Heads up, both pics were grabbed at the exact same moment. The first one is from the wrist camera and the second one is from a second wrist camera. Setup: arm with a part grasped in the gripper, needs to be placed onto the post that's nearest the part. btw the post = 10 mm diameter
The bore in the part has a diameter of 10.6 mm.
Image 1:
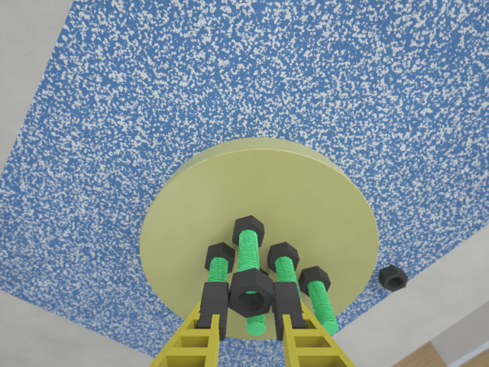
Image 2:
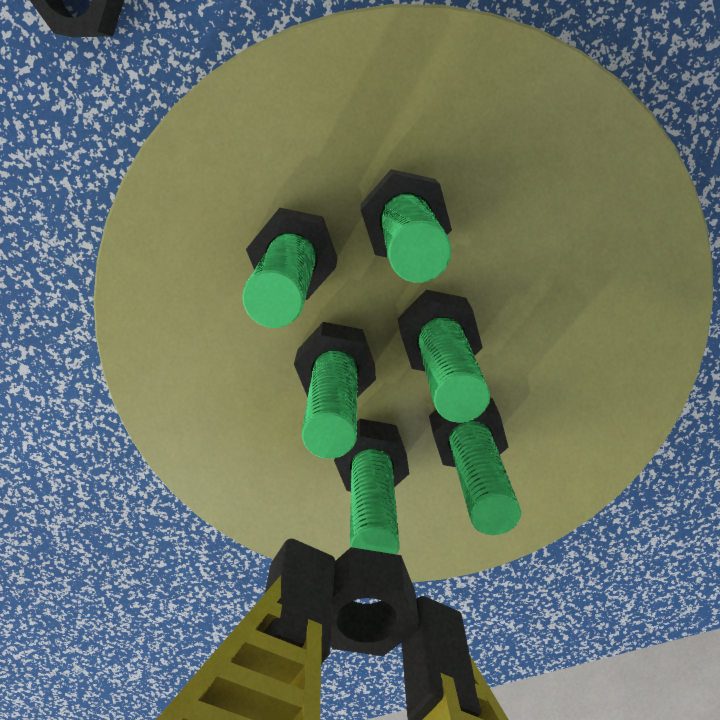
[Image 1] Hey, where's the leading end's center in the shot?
(250,284)
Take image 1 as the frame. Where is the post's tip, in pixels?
(248,274)
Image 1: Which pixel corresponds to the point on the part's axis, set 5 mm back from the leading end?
(250,294)
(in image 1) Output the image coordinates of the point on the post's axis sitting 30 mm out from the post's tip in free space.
(249,340)
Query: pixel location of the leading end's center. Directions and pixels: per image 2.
(366,582)
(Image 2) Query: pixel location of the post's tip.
(374,547)
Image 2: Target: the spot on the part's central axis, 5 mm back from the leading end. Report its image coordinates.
(367,604)
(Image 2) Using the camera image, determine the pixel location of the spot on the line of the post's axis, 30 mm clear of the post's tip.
(379,693)
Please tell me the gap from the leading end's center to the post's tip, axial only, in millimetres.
8
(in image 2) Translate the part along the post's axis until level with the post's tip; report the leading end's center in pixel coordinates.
(366,552)
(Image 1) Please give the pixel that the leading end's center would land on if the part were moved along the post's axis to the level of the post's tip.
(250,270)
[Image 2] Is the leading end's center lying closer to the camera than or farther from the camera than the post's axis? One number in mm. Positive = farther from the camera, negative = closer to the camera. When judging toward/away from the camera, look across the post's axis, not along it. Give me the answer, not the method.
1
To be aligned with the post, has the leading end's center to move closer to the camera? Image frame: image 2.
Yes
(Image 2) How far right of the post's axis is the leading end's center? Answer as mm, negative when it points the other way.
-2
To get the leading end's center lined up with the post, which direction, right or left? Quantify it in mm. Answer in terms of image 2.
2 mm right
